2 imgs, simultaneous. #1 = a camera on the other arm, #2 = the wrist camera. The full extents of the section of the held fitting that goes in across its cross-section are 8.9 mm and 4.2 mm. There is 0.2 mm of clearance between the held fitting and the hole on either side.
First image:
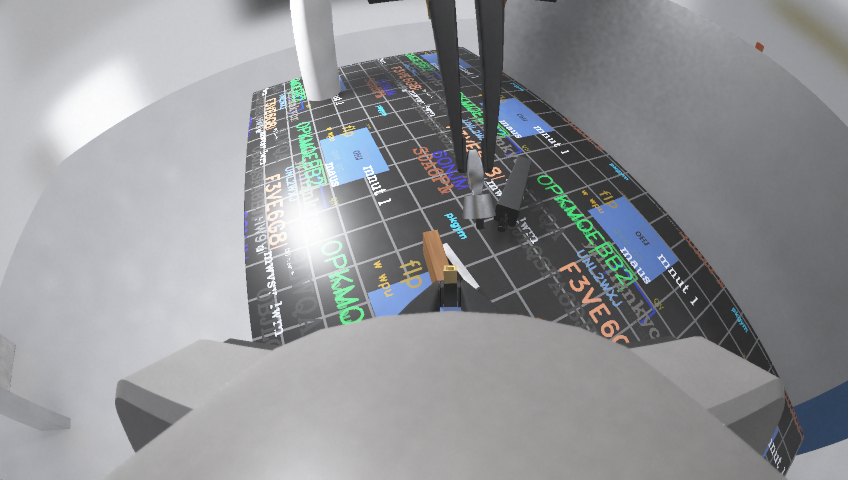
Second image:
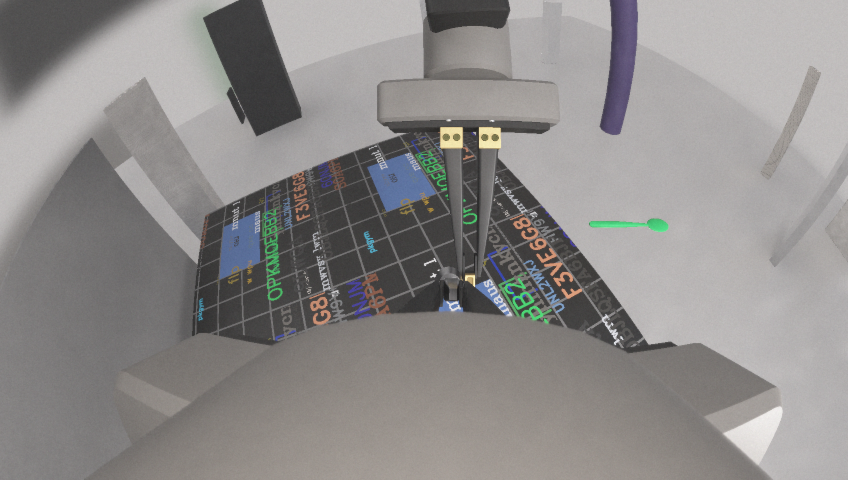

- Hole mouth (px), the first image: (450, 267)
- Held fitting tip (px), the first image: (480, 228)
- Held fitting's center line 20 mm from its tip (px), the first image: (477, 194)
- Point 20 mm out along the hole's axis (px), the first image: (449, 236)
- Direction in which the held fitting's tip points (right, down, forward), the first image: [0.11, 0.98, 0.17]
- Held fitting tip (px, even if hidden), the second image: (447, 279)
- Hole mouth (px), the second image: (470, 283)
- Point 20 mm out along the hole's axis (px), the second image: (471, 288)
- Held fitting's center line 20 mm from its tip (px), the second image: (449, 285)
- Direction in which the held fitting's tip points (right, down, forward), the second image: [0.00, -0.08, 1.00]
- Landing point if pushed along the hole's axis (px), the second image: (448, 272)
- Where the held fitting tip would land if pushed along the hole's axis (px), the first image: (480, 271)
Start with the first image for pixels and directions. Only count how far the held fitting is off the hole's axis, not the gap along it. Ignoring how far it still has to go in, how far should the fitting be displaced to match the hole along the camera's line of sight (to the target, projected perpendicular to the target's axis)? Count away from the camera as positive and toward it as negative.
+7 mm
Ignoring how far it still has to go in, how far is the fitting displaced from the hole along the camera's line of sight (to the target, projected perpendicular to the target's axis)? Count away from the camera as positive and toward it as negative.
-7 mm
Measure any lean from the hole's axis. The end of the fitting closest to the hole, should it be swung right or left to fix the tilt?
It should be swung left.
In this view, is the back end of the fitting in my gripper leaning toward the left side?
Yes
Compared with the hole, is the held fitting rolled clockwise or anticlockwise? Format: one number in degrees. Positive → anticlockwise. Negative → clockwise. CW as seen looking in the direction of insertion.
0
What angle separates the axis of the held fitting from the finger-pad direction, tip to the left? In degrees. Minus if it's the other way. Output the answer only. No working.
-5
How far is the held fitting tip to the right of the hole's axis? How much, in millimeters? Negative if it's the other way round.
18
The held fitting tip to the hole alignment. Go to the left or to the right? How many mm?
18 mm left
